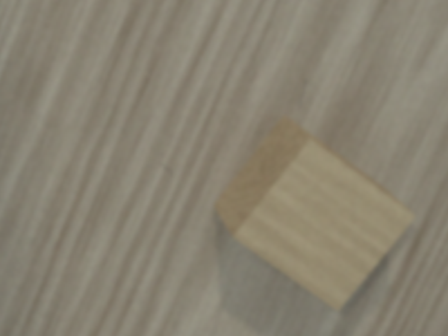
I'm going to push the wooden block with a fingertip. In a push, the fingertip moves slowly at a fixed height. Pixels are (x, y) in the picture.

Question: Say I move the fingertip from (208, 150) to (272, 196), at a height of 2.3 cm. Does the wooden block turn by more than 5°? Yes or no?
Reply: No
